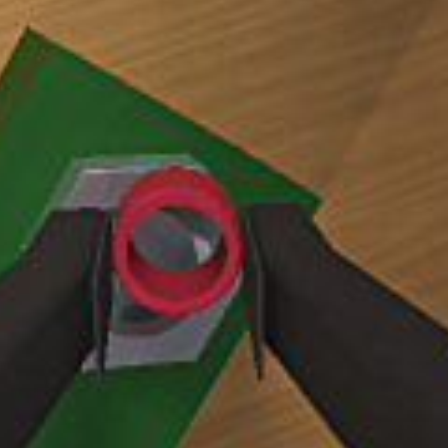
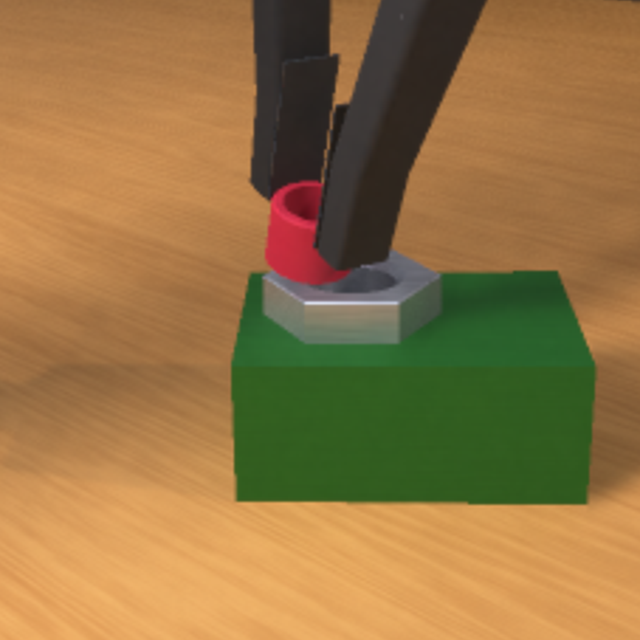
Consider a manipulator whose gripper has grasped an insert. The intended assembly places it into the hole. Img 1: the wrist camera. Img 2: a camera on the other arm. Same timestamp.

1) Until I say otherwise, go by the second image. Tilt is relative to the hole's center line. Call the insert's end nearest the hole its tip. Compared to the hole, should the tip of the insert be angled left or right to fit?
Right.

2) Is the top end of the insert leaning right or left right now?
Right

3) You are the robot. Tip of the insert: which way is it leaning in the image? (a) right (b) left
b

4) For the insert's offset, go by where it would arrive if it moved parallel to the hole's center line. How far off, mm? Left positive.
9.9 mm

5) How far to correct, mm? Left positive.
-9.9 mm

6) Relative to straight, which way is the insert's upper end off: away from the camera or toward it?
Its upper end is off toward the camera.
